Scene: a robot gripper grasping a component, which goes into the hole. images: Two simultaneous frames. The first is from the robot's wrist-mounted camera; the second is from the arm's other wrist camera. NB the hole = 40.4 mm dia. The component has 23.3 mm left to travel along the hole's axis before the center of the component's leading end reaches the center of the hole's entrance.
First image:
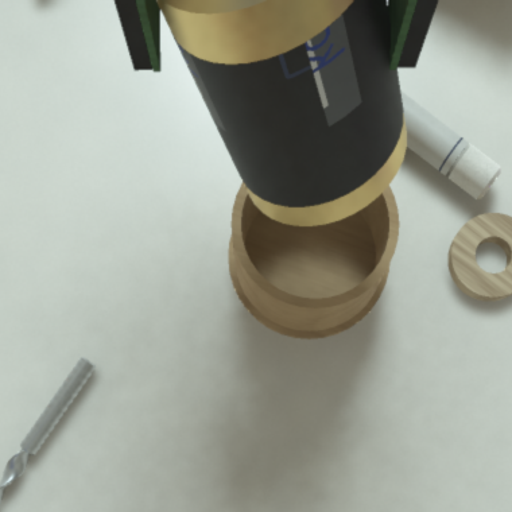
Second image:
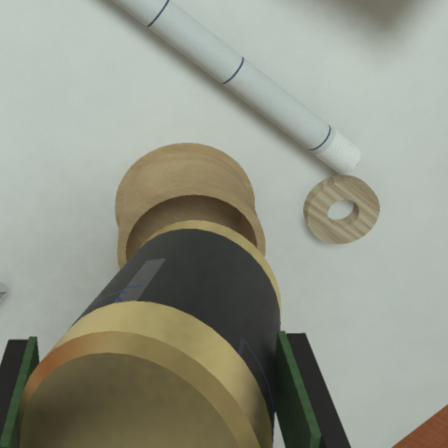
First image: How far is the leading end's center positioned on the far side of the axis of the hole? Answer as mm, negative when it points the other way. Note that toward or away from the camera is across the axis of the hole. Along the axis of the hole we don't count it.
+5.5
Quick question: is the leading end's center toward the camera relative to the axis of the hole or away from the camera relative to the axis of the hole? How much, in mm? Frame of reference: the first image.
Away, 5.5 mm
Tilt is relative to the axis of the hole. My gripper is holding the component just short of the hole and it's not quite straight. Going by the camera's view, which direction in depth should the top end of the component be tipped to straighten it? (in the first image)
Toward the camera
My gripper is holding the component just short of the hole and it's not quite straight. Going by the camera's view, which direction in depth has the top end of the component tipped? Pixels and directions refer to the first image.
Away from the camera
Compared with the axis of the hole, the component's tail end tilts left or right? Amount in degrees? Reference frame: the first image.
Left, 20.6°
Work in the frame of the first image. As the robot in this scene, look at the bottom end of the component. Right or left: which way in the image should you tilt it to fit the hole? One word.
left
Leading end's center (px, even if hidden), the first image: [324, 160]
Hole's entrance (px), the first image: [315, 224]
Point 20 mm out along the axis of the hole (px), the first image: [321, 190]
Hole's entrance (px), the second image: [191, 252]
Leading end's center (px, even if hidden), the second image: [202, 293]
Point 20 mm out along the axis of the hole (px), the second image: [198, 301]
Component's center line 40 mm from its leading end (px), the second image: [160, 396]
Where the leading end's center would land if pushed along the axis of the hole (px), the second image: [193, 237]
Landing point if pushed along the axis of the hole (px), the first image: [317, 204]
